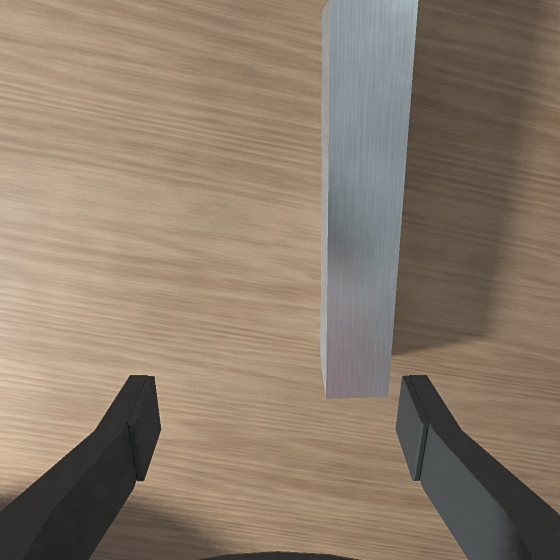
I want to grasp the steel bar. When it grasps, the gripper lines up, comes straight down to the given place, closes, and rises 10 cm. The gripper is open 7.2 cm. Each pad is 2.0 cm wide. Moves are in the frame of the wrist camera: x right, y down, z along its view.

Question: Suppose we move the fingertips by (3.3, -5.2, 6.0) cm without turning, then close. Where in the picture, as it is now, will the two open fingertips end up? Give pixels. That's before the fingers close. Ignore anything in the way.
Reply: (272, 244) and (440, 244)

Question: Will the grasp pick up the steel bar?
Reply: Yes

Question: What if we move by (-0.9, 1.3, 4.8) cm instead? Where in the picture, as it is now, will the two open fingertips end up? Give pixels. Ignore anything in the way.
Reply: (168, 402) and (346, 402)

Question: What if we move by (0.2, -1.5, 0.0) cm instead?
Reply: (166, 352) and (406, 352)
